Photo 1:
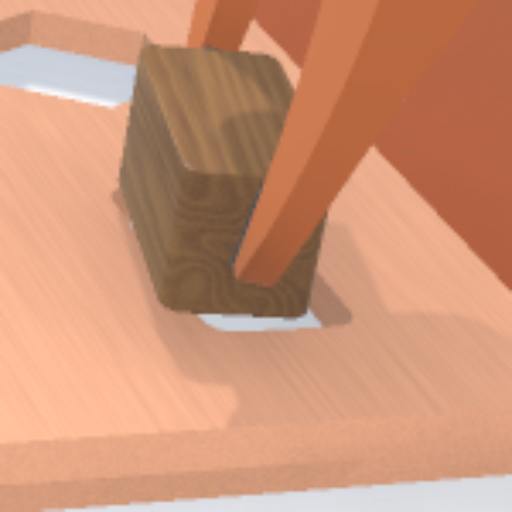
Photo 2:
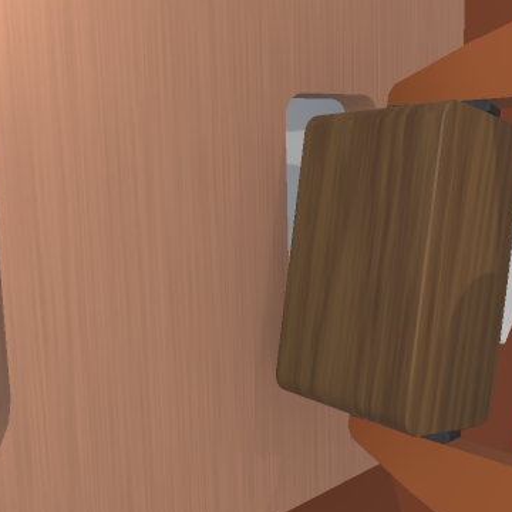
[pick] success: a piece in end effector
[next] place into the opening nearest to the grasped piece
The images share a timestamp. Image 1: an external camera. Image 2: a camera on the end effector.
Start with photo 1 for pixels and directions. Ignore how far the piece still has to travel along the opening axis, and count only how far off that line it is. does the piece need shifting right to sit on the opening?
yes
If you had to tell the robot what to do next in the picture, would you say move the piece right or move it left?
I'd say move it right.
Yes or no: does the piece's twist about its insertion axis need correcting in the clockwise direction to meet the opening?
No
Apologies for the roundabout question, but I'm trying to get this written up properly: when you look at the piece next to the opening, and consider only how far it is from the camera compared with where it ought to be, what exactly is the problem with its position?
It's too close to the camera
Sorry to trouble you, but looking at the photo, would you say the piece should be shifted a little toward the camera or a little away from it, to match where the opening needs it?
away
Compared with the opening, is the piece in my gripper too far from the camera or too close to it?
It's too close to the camera.
